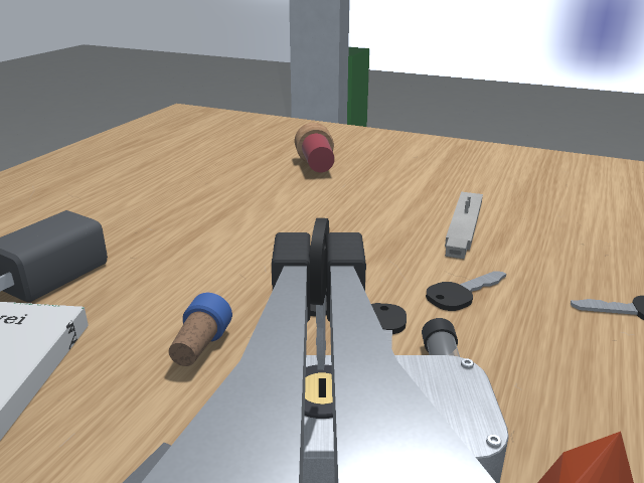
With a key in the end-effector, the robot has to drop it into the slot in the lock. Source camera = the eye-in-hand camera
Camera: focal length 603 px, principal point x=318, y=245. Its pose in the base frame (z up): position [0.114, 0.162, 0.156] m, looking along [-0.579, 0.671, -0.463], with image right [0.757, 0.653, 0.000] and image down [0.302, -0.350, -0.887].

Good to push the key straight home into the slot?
Not yet. Swing the key's top 8° further from the camera, pivoting on its tip. Twist it 7° anticlockwise, as seen from its top. Move the key 5 mm further from the camera. Then push it straight in.

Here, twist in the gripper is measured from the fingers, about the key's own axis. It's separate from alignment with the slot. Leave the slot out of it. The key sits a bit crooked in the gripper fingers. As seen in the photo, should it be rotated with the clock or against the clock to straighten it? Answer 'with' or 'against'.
against

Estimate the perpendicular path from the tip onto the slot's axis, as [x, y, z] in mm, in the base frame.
[-3.2, 4.2, 0.0]

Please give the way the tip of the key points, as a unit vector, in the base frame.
[-0.08, 0.11, -0.99]

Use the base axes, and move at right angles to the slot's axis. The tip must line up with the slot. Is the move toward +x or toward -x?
-x

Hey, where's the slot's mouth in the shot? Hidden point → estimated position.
x=322, y=387

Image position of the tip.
x=321, y=366

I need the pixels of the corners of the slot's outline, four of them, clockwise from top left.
x=318, y=378, x=325, y=378, x=326, y=397, x=318, y=397

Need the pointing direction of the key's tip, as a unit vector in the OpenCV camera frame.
[0.01, 0.82, 0.58]

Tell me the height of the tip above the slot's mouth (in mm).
12

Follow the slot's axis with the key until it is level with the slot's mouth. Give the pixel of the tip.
x=321, y=399
